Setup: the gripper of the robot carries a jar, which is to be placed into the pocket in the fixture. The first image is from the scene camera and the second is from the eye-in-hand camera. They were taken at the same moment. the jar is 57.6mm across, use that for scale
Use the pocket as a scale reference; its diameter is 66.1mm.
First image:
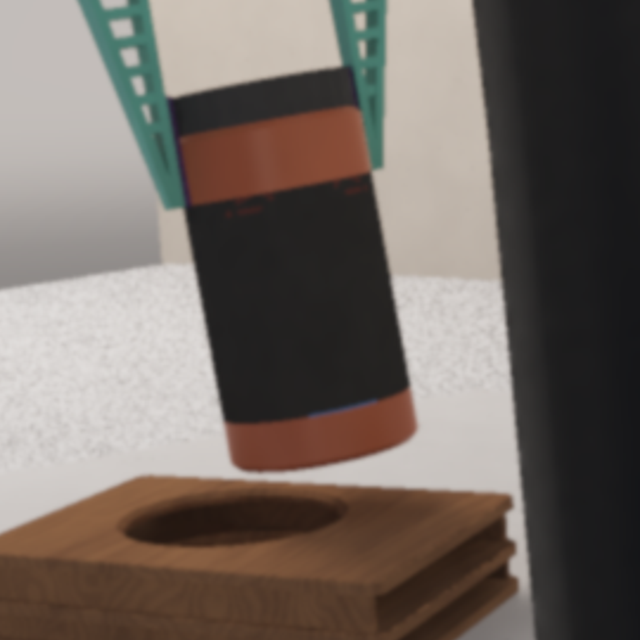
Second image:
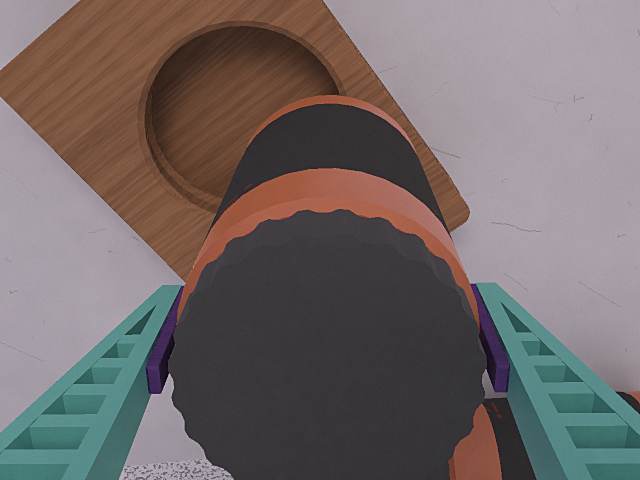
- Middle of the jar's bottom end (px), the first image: [325, 450]
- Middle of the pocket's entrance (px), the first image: [232, 515]
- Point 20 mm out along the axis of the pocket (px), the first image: [227, 450]
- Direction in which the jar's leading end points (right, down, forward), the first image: [0.18, 0.98, 0.02]
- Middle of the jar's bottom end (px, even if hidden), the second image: [329, 185]
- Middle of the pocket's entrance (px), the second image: [245, 130]
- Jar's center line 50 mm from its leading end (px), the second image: [328, 244]
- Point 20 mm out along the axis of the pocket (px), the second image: [243, 150]
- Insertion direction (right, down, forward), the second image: [-0.06, -0.45, 0.89]
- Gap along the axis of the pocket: 17.9 mm
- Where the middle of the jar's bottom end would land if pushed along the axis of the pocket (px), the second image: [325, 164]
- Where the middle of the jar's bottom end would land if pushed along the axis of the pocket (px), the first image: [329, 509]

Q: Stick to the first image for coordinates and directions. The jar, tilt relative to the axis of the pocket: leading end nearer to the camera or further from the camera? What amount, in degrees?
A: Nearer, 3°

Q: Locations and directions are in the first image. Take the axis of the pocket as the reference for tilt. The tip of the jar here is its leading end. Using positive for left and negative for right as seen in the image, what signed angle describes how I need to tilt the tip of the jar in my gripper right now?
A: 6°

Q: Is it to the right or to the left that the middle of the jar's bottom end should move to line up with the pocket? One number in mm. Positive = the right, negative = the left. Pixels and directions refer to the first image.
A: -29.3

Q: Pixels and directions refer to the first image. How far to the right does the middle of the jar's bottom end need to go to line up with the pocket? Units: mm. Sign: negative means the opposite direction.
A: -29.3

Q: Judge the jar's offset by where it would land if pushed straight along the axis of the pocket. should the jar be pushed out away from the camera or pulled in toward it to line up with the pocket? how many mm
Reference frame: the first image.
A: pushed out away from the camera, 1.5 mm

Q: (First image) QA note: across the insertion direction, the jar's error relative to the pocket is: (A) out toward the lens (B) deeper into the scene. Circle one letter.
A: A
